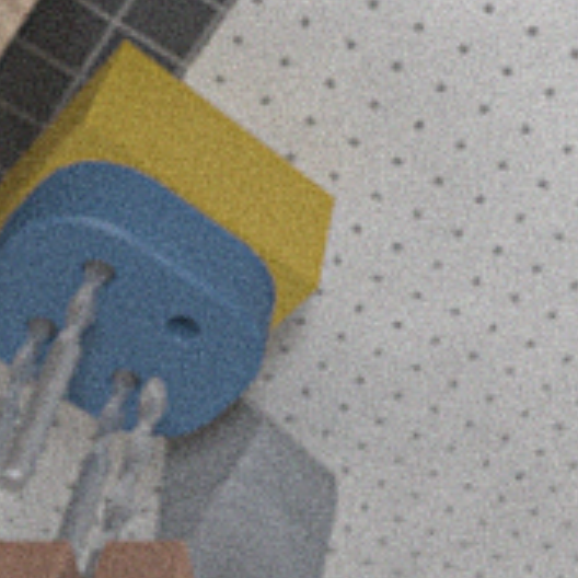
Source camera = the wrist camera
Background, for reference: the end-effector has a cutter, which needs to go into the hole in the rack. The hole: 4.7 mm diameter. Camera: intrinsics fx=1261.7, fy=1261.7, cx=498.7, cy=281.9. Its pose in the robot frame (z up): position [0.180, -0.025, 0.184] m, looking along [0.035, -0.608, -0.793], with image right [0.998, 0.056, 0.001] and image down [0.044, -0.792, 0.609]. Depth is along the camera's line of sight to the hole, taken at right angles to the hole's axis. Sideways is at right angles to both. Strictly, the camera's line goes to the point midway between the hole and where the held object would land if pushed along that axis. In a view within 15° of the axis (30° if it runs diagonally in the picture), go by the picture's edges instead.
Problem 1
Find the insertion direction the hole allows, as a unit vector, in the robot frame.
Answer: [0.00, 0.00, -1.00]

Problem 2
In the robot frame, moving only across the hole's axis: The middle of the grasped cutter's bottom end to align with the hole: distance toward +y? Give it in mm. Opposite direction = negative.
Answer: -2

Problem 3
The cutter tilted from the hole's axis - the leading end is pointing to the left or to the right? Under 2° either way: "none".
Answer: none

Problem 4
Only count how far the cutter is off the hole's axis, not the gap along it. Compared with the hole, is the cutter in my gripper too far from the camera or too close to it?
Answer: It's too close to the camera.

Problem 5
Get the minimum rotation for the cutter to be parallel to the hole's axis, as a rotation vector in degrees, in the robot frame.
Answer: [0, 0, 0]
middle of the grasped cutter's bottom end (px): (158, 387)
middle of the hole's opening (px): (182, 329)
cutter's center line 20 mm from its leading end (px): (124, 496)
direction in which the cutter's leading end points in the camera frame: [-0.01, -0.61, 0.79]
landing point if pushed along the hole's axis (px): (180, 316)
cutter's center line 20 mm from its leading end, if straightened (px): (123, 496)
